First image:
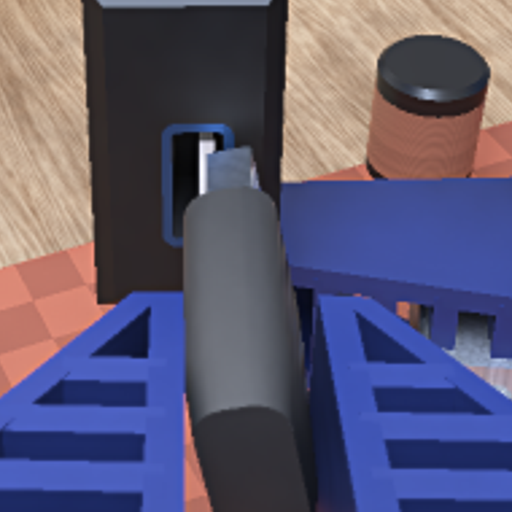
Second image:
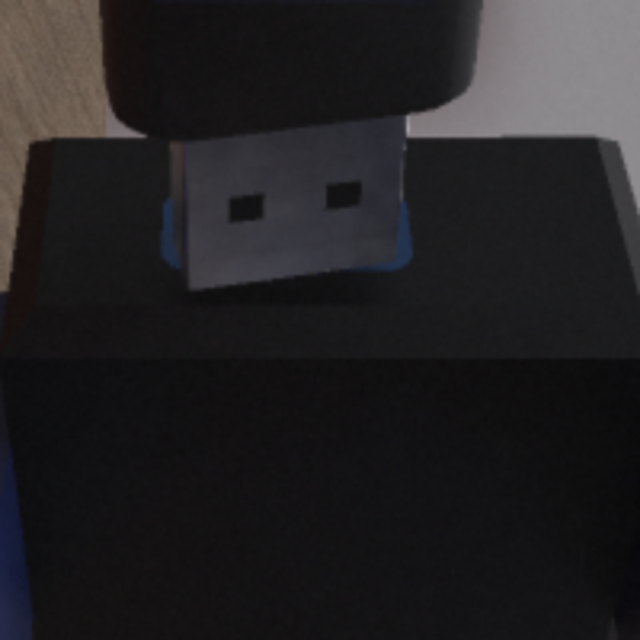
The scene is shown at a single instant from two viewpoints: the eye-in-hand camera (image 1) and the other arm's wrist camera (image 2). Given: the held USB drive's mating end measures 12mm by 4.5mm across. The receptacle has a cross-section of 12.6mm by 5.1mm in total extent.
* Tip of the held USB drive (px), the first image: (239, 199)
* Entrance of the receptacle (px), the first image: (197, 186)
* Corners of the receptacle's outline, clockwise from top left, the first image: (171, 132), (224, 132), (222, 238), (172, 238)
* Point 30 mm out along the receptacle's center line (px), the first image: (199, 382)
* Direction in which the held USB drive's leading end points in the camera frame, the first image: [0.03, -0.55, 0.83]
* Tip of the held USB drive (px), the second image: (283, 252)
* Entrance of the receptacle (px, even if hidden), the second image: (285, 229)
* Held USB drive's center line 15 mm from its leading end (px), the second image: (289, 33)
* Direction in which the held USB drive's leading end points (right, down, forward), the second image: [0.01, 0.75, 0.66]
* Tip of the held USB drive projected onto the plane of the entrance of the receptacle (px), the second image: (282, 277)
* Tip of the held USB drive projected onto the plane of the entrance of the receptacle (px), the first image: (238, 189)
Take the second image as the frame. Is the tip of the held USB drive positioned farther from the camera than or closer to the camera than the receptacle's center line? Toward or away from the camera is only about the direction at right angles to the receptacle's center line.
Closer
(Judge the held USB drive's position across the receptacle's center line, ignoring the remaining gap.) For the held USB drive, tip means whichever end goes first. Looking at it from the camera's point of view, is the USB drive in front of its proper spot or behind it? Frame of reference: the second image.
front
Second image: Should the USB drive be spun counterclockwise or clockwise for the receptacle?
Clockwise
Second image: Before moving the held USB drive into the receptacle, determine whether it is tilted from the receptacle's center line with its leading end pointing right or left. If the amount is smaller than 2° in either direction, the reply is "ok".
ok
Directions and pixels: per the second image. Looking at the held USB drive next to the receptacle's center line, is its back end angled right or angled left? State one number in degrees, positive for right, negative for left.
0
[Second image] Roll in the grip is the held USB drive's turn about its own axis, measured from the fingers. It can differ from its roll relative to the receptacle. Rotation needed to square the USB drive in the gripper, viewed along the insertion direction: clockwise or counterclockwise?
Clockwise
